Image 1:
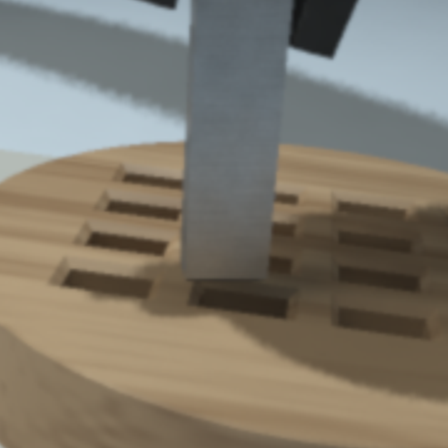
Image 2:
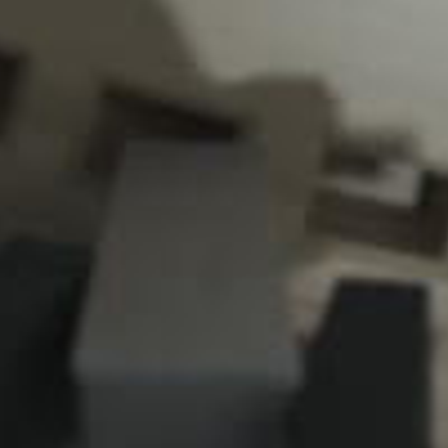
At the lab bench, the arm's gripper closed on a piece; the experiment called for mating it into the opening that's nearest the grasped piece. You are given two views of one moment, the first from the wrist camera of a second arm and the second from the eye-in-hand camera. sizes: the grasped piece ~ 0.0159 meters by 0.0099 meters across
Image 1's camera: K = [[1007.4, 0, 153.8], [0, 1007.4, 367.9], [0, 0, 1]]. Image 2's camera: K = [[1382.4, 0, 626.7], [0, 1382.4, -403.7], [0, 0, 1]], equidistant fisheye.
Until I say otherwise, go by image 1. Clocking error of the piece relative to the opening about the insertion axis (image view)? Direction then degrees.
CCW 12.9 deg
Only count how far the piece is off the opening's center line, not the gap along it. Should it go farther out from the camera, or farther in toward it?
Farther in toward the camera, 1.3 mm.
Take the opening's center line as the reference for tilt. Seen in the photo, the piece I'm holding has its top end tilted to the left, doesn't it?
Yes
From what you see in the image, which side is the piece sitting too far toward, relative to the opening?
The left
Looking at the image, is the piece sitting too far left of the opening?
Yes
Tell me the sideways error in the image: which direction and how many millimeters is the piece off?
Left, 5.0 mm
